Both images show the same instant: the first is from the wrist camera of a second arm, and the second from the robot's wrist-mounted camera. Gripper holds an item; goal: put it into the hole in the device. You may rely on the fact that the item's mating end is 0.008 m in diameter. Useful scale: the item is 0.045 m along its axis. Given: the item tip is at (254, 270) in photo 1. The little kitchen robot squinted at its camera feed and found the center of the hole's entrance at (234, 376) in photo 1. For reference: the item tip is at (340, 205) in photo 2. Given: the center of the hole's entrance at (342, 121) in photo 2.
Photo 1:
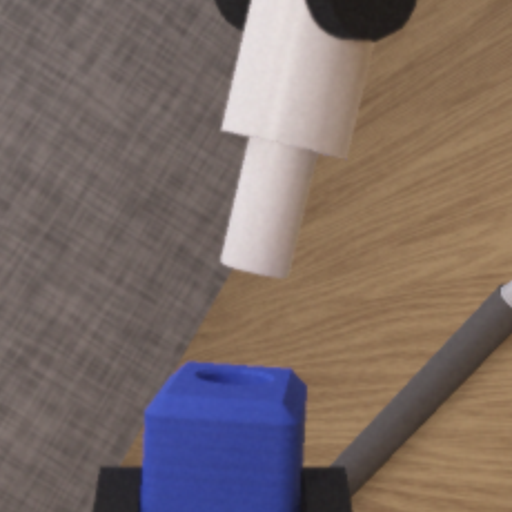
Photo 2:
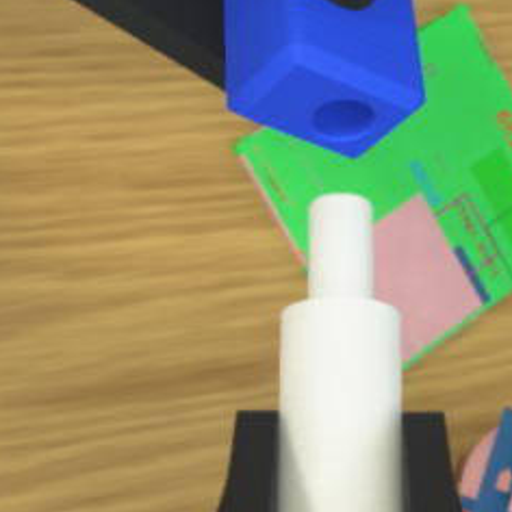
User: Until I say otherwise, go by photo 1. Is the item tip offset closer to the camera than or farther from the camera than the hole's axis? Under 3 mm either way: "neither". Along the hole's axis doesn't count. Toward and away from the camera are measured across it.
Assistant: neither
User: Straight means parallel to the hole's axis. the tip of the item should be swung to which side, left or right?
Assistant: right
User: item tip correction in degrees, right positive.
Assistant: 10
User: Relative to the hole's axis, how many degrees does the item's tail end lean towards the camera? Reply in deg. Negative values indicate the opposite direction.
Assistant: -2
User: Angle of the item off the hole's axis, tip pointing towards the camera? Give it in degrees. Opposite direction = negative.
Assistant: 2
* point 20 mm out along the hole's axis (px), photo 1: (243, 204)
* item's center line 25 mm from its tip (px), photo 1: (304, 56)
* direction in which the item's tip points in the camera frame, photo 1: [-0.23, 0.97, 0.05]
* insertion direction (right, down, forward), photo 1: [-0.05, 1.00, 0.08]
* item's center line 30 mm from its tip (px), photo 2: (340, 439)
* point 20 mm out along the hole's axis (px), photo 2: (354, 250)
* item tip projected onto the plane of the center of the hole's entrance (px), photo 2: (334, 127)
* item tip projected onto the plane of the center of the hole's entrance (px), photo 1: (249, 377)
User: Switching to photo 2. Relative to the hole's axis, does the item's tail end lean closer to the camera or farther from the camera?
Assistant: farther
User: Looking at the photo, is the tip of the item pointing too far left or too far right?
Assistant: It's pointing too far right.
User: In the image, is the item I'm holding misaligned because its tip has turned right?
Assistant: Yes
